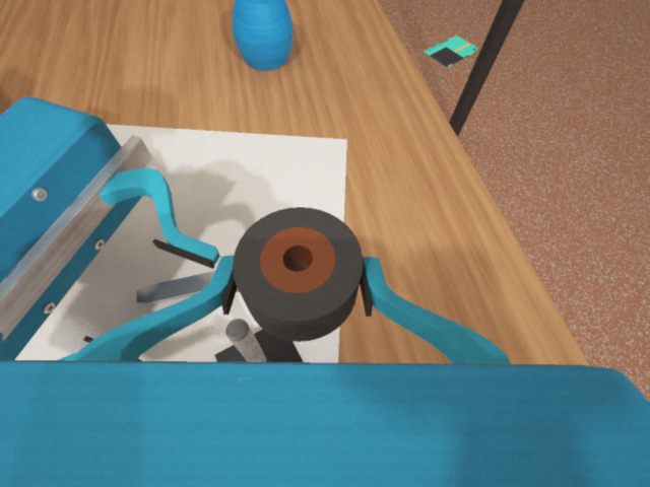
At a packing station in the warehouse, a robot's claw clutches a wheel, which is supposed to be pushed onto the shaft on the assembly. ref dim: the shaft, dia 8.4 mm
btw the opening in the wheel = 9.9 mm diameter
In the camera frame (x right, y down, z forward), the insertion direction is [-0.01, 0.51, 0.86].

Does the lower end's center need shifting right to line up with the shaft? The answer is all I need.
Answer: No

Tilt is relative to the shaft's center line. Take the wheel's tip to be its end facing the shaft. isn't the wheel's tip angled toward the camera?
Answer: yes

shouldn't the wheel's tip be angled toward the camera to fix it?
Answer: no

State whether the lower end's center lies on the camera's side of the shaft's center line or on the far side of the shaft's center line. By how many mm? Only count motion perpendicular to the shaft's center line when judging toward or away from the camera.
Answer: Far side, 7.0 mm

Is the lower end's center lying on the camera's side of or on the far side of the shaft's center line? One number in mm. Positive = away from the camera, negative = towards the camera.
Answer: 7.0
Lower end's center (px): [301, 286]
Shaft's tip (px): [236, 328]
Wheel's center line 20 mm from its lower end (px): [298, 260]
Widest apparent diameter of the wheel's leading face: 112 px
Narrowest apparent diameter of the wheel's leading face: 102 px
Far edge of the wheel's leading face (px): [284, 241]
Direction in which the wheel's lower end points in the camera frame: [0.02, 0.54, 0.84]
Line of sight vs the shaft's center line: 19 degrees
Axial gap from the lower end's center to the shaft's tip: 2.5 mm
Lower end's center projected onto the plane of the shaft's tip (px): [301, 288]
